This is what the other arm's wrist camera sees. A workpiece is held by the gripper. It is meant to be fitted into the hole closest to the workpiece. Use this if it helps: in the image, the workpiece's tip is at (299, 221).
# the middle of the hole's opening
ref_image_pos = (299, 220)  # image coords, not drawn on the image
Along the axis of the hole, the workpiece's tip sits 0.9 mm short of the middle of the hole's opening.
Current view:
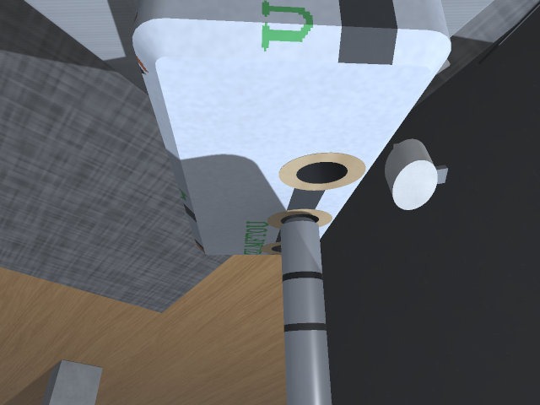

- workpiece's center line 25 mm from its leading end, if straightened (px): (308, 386)
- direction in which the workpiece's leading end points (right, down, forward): [-0.02, -0.93, 0.36]
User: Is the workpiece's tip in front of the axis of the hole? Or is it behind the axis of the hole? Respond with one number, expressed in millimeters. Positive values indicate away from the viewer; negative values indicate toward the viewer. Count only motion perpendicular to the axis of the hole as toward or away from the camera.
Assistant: -2.1
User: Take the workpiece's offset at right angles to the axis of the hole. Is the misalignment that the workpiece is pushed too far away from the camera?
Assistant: No
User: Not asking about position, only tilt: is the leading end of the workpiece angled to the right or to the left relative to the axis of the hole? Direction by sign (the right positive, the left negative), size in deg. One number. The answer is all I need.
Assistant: 0
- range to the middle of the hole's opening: 7.0 cm
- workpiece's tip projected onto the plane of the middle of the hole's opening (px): (298, 216)
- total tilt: 0 degrees
